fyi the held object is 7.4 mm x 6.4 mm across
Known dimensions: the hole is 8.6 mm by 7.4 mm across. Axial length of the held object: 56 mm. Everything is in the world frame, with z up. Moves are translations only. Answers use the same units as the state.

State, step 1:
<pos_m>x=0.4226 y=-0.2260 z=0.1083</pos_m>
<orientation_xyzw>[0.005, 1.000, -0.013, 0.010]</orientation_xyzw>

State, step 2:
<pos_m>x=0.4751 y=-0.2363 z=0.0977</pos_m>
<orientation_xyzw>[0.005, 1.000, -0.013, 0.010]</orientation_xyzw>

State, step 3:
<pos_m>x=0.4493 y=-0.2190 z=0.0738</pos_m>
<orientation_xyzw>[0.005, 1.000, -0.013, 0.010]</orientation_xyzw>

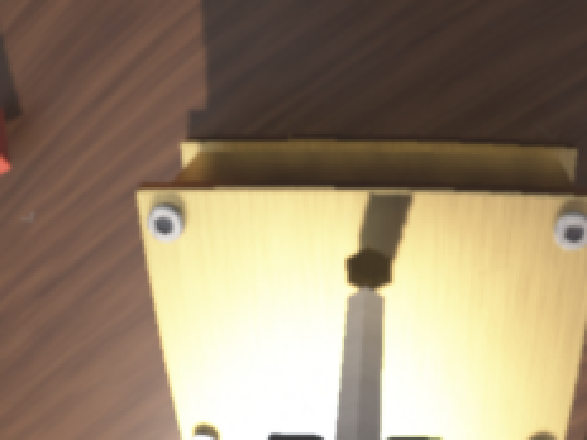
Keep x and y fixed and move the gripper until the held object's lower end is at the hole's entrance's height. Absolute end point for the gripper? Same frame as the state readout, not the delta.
x=0.4493 y=-0.2190 z=0.0688
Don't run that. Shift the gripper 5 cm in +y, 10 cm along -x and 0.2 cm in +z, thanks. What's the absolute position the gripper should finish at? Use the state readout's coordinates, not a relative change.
x=0.3493 y=-0.1690 z=0.0758
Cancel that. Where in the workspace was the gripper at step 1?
x=0.4226 y=-0.2260 z=0.1083
